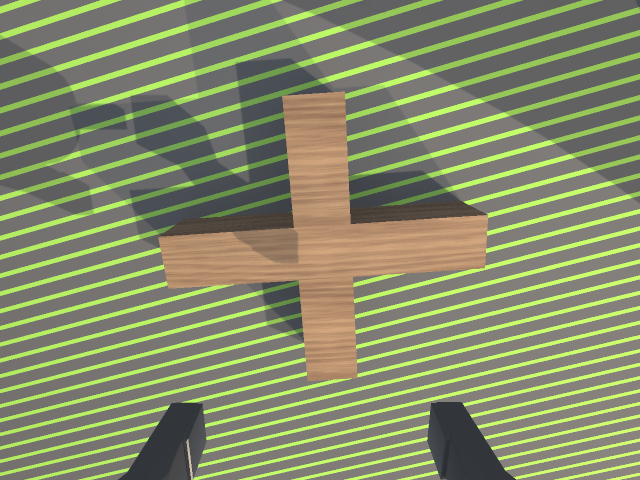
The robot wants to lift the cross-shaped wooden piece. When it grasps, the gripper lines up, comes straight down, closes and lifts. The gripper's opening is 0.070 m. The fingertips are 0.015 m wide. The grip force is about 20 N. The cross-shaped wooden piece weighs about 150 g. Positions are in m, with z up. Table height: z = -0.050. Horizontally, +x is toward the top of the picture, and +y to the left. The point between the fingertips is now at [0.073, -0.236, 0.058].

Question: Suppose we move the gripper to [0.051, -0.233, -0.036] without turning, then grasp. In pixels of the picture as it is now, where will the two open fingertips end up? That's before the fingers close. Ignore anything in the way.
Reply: [248, 329] and [372, 329]

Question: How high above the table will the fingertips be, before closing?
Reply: 0.014 m

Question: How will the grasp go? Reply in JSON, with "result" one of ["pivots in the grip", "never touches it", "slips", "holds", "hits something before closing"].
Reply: {"result": "holds"}

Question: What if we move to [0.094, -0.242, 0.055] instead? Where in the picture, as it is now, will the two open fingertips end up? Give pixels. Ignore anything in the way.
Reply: [220, 358] and [450, 358]

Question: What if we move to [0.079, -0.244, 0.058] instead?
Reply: [228, 405] and [455, 404]
